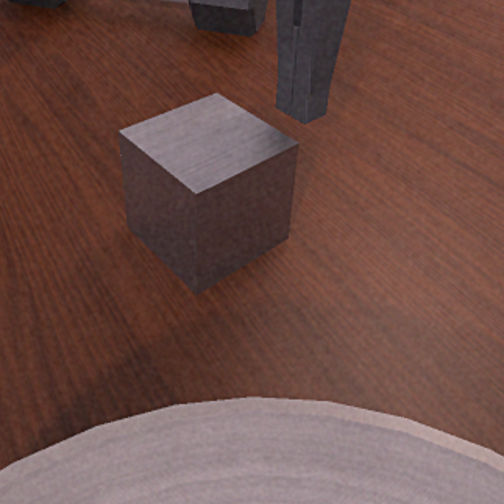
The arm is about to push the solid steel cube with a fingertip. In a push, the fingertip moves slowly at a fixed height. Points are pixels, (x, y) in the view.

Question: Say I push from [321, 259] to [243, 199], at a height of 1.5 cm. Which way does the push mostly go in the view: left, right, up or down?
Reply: left

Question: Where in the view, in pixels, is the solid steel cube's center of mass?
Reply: [207, 187]

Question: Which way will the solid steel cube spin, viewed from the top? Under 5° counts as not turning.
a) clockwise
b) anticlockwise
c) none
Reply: b
